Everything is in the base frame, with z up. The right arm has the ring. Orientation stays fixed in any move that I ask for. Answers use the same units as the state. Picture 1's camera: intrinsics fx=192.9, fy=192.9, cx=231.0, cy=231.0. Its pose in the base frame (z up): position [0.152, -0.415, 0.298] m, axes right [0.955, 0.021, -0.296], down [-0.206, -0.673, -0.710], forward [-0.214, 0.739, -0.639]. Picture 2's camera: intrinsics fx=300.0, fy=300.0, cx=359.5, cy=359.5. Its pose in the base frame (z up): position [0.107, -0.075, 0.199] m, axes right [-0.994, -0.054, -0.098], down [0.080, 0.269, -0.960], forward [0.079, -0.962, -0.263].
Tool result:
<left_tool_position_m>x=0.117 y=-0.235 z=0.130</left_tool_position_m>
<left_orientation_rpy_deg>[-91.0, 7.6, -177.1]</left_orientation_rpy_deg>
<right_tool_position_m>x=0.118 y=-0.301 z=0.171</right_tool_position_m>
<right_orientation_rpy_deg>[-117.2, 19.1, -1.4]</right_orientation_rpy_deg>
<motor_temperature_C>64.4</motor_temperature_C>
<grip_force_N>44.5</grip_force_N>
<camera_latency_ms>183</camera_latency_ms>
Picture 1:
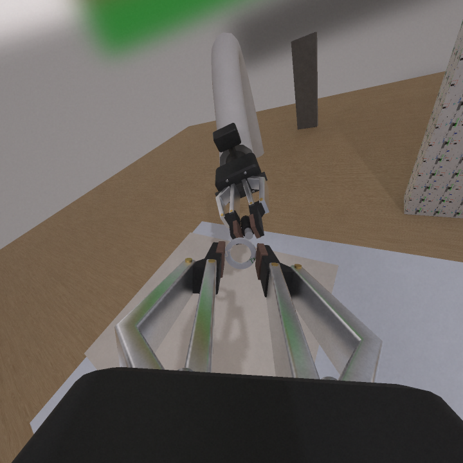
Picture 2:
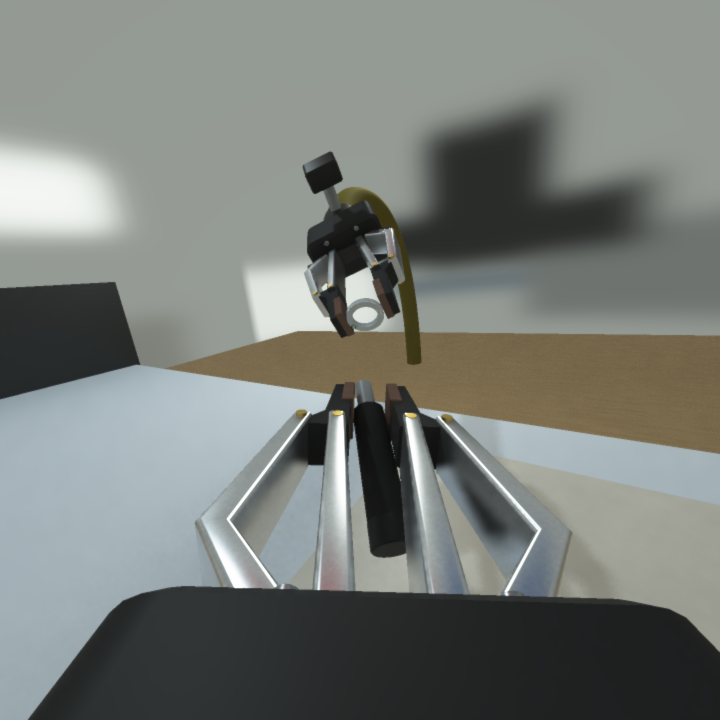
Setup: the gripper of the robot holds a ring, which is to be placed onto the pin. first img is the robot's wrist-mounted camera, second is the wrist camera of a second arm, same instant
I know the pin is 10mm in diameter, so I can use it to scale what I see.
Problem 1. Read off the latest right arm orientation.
[-117.2, 19.1, -1.4]
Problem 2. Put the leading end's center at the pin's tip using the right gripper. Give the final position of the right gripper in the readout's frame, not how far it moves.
x=0.120 y=-0.246 z=0.138
